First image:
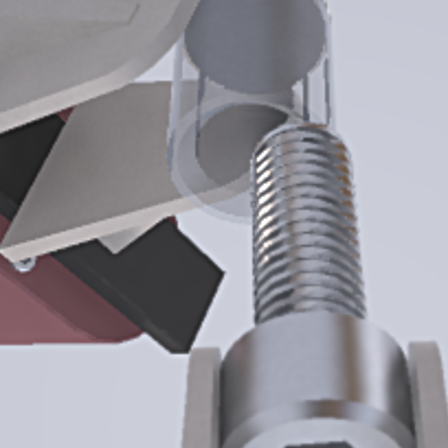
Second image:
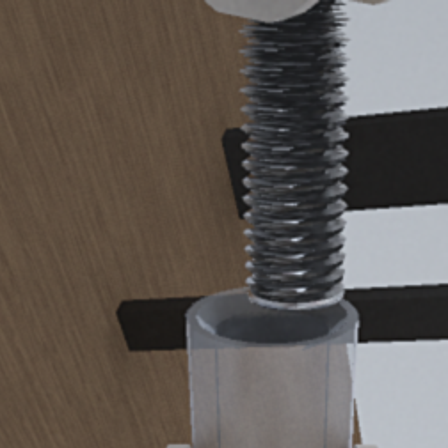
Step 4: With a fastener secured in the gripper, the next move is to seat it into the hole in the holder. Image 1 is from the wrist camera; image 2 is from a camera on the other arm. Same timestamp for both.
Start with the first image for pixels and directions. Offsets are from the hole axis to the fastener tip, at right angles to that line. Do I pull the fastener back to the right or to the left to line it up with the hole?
left
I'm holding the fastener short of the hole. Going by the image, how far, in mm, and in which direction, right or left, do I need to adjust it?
6 mm, left
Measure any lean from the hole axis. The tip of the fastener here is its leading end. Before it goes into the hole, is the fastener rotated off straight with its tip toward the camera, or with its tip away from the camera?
It's rotated with its tip away from the camera.
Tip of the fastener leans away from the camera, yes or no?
Yes
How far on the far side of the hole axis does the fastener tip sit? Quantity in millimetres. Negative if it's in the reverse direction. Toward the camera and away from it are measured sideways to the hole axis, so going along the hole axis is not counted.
-1
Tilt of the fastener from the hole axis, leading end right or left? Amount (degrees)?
Left, 1 degree
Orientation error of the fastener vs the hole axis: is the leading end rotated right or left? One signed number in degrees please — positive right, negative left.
-1
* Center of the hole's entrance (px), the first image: (252, 161)
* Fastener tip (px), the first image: (301, 160)
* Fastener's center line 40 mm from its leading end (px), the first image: (316, 426)
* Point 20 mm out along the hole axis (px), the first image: (250, 286)
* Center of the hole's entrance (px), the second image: (272, 314)
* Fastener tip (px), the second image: (295, 296)
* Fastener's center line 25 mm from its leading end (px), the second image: (294, 69)
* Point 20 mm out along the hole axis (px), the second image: (272, 133)
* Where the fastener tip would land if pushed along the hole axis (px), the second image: (295, 299)
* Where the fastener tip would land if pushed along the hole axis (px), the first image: (301, 158)
